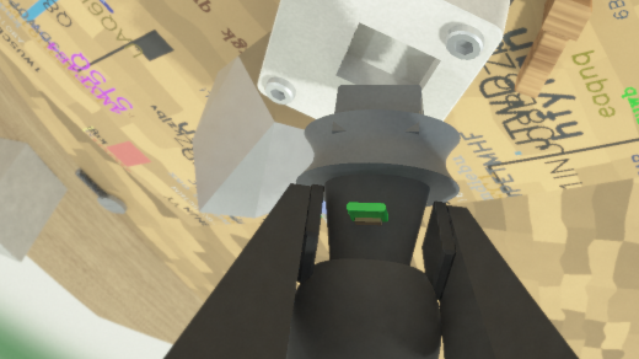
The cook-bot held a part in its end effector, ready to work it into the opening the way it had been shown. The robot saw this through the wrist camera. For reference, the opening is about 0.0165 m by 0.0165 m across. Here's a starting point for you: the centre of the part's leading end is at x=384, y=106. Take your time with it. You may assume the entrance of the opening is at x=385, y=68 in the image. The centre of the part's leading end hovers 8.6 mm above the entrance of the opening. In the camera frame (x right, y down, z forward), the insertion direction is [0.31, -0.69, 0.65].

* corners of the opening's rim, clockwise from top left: x=359, y=22, x=441, y=60, x=409, y=109, x=335, y=75
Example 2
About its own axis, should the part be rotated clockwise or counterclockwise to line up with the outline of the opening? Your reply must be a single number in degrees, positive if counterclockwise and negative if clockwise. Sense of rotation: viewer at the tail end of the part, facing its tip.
-24
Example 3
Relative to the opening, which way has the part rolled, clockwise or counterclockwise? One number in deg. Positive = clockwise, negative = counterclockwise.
-24
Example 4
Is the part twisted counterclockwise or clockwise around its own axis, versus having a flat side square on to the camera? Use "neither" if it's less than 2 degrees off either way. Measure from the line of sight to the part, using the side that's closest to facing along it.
counterclockwise
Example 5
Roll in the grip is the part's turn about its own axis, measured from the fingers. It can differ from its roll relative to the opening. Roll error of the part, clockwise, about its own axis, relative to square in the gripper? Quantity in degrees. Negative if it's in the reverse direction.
-16
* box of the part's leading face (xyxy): [340, 84, 424, 126]
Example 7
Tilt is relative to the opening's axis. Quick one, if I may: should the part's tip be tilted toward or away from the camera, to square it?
Away
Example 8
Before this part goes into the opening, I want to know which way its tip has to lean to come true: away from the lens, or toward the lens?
Away from the lens
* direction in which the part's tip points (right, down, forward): [0.10, -0.80, 0.59]
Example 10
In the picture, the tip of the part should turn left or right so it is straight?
right
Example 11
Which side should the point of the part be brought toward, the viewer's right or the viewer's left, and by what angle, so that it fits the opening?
The viewer's right, 13°
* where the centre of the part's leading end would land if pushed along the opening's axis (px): x=396, y=73
